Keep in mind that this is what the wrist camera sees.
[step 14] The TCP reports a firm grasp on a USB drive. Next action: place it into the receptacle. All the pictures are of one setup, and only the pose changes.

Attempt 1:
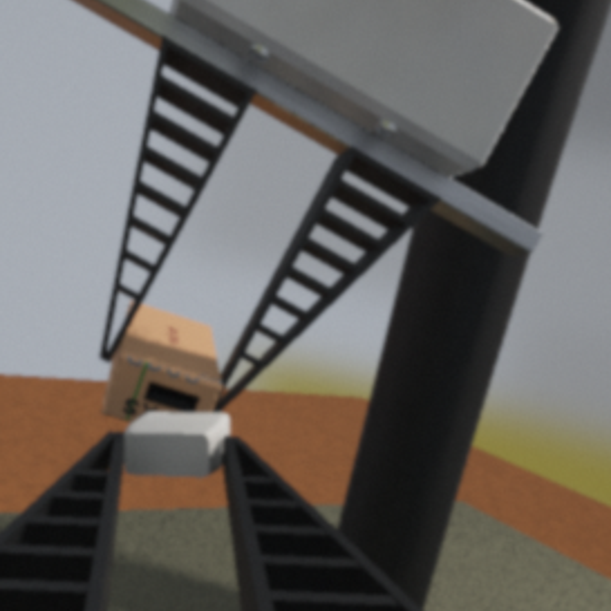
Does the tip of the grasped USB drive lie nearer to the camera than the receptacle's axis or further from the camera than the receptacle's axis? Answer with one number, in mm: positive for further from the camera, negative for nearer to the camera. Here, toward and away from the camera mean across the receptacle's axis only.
+0.5
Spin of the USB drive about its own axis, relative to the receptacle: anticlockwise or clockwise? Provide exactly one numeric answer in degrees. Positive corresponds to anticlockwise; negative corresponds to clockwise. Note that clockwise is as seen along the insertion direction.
+22
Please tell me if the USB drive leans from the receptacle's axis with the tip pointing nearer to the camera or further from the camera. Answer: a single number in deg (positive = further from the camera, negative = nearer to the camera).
+14
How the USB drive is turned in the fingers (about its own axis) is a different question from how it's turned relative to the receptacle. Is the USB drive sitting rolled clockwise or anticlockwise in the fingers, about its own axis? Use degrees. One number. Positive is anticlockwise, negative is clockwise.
+4
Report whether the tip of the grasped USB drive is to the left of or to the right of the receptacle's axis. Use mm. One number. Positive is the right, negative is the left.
+5.4
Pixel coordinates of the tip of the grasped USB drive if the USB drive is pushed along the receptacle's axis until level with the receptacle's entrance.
(195, 399)

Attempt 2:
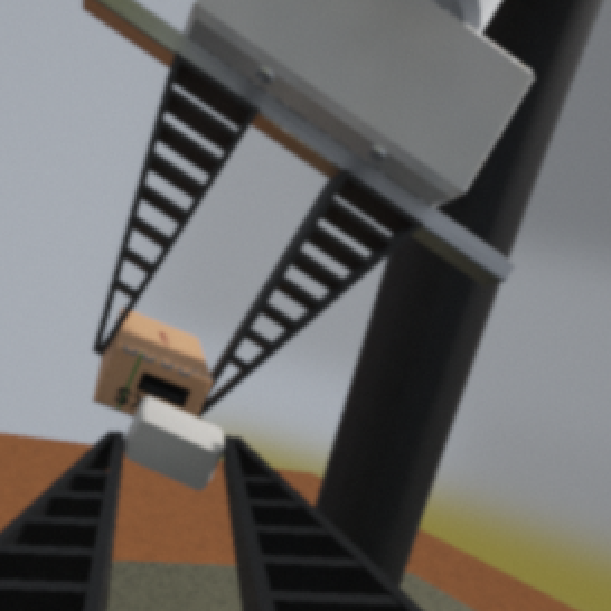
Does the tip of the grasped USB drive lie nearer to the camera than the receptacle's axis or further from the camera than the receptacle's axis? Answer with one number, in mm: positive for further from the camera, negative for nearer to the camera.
+1.5
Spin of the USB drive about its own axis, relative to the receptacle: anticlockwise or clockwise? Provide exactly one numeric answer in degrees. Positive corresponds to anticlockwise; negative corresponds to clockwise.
-1
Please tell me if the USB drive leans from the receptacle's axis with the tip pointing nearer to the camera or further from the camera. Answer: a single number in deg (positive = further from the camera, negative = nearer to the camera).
+7
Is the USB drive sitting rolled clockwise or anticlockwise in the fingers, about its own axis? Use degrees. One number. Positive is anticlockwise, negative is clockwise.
-22
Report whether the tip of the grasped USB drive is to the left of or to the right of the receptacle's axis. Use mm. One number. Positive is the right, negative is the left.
+2.2
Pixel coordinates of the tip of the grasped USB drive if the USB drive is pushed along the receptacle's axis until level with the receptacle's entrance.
(173, 394)

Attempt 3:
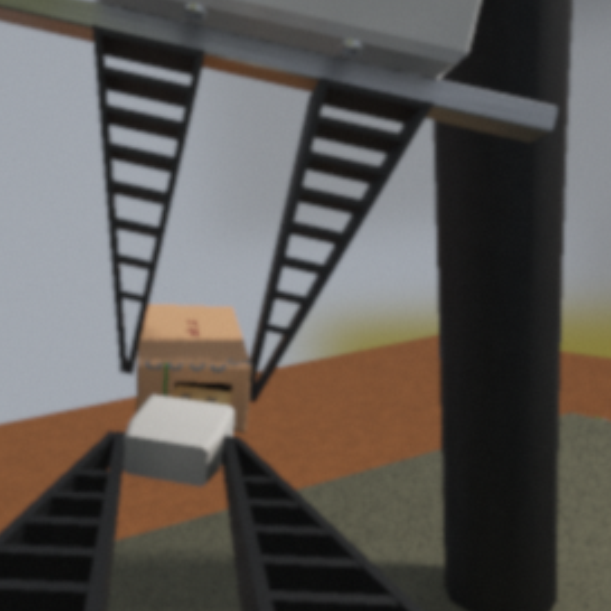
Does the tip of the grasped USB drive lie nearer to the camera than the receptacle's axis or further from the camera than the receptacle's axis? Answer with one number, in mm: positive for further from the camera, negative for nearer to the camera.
-0.1
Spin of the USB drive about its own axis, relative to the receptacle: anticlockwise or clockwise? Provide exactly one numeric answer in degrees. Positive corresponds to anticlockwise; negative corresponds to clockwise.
0
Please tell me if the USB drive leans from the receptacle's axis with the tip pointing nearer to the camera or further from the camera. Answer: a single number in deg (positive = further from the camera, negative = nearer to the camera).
+3
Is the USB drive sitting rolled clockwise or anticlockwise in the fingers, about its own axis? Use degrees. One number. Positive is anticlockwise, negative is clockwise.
0
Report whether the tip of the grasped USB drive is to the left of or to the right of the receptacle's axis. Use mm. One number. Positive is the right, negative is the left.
+0.1
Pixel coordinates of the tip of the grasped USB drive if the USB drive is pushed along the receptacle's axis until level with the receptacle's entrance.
(203, 392)

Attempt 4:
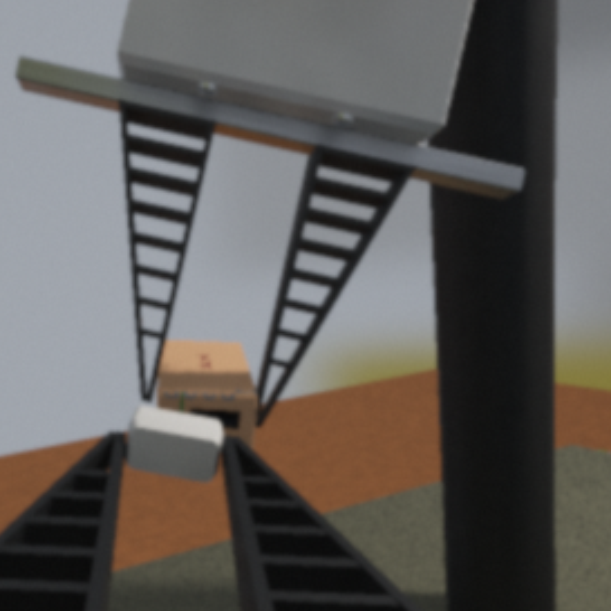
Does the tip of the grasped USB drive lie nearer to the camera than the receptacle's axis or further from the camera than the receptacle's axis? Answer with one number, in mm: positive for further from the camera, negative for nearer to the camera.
-8.4
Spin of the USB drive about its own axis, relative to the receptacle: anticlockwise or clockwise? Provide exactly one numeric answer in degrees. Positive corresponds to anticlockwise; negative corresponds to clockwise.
-8
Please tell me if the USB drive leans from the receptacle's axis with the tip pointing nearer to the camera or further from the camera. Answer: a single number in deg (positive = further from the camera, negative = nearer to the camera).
+11
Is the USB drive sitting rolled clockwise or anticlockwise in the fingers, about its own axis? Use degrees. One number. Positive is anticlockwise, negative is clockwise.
-8
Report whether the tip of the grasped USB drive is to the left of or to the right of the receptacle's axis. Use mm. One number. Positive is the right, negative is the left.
-8.7
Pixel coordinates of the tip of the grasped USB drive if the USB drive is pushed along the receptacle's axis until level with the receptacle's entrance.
(176, 389)

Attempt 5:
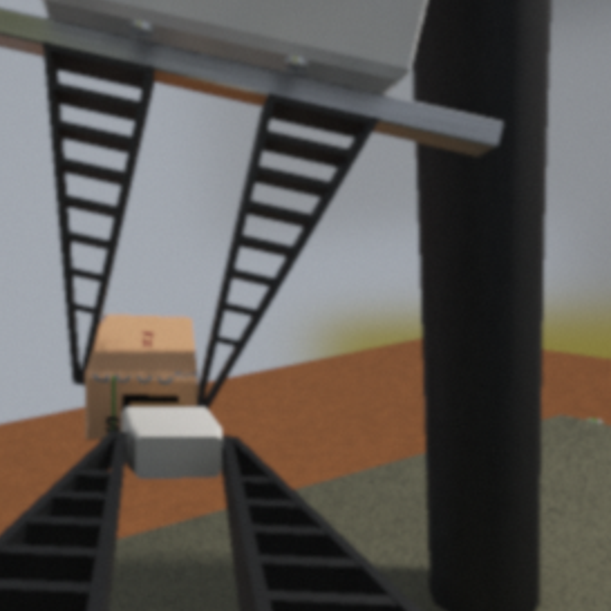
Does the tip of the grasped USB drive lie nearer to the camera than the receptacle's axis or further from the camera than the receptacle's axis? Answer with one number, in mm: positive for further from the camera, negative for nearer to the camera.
+0.2
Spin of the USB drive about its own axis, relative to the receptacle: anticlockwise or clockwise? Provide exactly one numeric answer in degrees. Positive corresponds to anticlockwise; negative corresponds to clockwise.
0
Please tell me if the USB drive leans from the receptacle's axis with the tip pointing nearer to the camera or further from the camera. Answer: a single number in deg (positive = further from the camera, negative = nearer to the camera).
+9
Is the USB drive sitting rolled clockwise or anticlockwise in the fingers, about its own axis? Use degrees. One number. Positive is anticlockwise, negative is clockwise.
+1
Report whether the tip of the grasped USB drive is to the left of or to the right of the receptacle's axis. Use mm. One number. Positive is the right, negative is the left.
+1.6
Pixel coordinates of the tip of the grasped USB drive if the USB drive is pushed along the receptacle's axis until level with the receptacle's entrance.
(157, 406)
